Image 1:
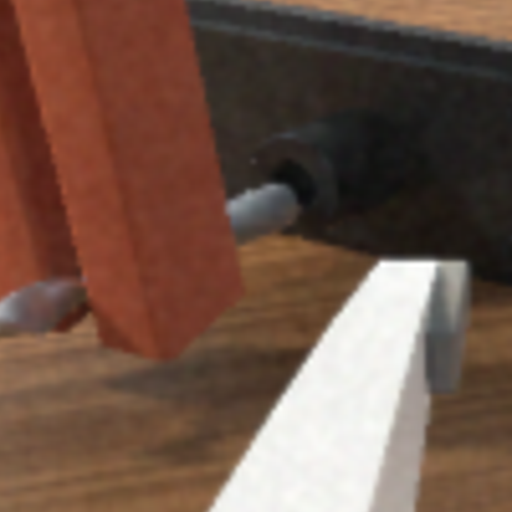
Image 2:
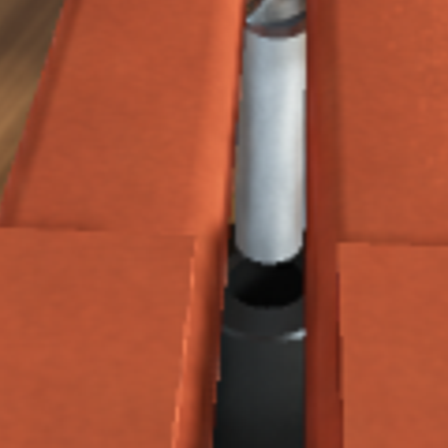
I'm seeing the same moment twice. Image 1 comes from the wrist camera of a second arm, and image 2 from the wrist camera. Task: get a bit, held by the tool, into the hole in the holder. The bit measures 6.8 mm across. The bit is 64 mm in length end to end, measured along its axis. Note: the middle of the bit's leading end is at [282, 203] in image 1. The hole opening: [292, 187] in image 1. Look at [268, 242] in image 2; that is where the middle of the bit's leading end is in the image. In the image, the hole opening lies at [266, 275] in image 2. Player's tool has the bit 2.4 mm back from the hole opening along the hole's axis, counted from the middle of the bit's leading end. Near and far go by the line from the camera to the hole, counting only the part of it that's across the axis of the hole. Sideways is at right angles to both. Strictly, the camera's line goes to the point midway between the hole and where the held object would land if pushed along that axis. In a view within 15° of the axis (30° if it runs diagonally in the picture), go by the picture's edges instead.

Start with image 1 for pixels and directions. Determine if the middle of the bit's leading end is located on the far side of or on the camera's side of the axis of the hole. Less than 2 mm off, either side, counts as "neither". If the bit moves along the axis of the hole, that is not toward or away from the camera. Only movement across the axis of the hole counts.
neither
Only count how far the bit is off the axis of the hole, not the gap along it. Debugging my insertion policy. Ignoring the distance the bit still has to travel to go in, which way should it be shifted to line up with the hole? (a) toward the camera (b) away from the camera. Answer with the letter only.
a
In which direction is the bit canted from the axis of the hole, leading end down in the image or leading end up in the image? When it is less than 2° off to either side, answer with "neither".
neither
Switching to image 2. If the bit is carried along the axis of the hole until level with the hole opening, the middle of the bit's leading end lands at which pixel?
[267, 260]
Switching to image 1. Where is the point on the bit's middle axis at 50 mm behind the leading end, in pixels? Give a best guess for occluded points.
[56, 301]
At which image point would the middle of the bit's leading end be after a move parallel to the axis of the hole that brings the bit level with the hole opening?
[292, 199]
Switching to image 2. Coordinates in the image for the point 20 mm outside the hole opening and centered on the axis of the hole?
[273, 116]
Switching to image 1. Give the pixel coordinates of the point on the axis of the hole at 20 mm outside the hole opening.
[210, 222]
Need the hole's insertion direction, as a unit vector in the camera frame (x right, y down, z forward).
[0.47, -0.22, 0.85]
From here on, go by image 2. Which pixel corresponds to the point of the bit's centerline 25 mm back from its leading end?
[275, 42]
